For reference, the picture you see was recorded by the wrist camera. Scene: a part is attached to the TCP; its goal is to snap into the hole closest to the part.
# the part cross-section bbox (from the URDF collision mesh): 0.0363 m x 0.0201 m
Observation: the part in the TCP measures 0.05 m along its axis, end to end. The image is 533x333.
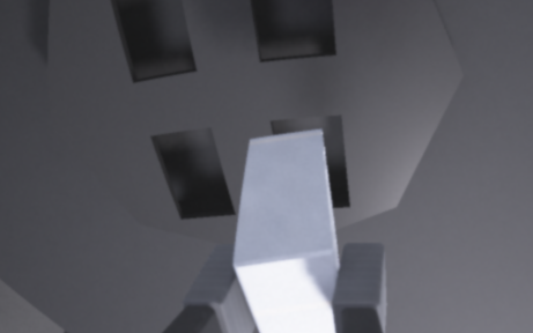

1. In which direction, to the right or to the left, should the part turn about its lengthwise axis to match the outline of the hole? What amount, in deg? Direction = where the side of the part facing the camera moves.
0°

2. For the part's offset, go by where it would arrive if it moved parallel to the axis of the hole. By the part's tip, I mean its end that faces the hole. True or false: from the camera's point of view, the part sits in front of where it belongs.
True

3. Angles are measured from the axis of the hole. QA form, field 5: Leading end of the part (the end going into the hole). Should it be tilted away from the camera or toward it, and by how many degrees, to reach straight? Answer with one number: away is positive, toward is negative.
-2°

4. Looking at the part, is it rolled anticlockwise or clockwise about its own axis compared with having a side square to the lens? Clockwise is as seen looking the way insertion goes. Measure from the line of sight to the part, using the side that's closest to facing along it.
anticlockwise

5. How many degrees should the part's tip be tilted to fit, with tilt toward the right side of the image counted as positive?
7°

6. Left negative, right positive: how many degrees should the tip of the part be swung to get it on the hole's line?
7°
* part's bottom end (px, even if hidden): (295, 185)
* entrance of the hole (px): (312, 166)
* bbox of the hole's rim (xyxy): [270, 115, 350, 211]
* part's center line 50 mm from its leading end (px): (298, 316)
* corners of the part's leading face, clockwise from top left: (253, 139), (319, 130), (332, 225), (275, 233)
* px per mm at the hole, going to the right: 2.6
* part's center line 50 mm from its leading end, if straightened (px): (272, 319)
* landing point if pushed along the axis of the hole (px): (306, 129)
